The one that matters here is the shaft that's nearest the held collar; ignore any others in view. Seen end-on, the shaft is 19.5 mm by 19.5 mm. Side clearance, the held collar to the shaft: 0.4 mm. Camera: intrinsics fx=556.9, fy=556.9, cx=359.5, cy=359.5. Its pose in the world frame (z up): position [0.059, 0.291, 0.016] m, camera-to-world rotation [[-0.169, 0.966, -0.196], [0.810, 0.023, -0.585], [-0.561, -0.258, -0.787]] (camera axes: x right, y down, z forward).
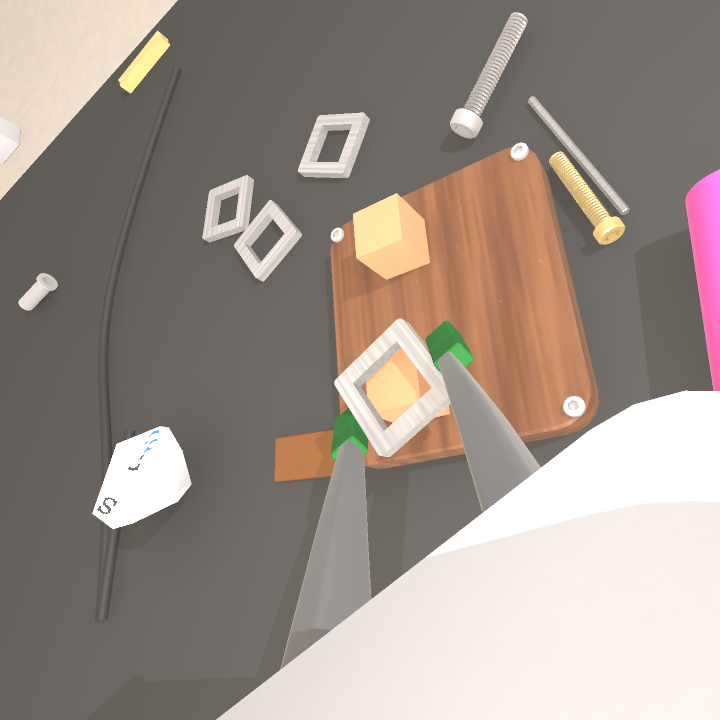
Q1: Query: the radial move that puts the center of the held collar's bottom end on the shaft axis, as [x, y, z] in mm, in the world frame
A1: [-3.3, -4.6, 0.0]
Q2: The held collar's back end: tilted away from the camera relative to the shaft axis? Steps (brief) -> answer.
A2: If it were straight, the held collar would be seen about 33° from end-on
It's seen about 32° from end-on
Its back end leans 33 - 32 = 1° towards the camera, so its leading end points away from the camera
So: No
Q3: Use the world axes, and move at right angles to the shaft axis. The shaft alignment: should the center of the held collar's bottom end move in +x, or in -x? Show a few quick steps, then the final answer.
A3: Move down in the image ≈ -1.8 mm, along [0.96, -0.30, 0.00]
Move away from the camera ≈ 5.4 mm, along [-0.30, -0.96, 0.00]
x: -1.8 × 0.96 + 5.4 × -0.3 = -3.3 mm
So: -x
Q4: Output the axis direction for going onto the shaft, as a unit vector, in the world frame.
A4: [0.00, 0.00, -1.00]
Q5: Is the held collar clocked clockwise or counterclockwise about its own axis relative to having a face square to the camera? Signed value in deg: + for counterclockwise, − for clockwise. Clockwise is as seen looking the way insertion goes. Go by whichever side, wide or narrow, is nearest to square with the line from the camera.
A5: -30
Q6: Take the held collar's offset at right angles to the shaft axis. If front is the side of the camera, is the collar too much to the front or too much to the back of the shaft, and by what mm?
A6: Too much to the front, 5.4 mm.
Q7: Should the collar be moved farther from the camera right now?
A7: Yes
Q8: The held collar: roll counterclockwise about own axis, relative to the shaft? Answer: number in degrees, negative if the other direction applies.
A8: 29
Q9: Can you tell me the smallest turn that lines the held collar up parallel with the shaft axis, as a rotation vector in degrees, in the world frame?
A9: [1, -2, 0]
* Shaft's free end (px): (391, 379)
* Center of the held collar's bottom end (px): (398, 388)
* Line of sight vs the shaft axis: 34°
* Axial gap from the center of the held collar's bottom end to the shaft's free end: 2.3 mm
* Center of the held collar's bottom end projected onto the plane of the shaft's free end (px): (401, 390)
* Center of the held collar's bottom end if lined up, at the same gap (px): (387, 377)
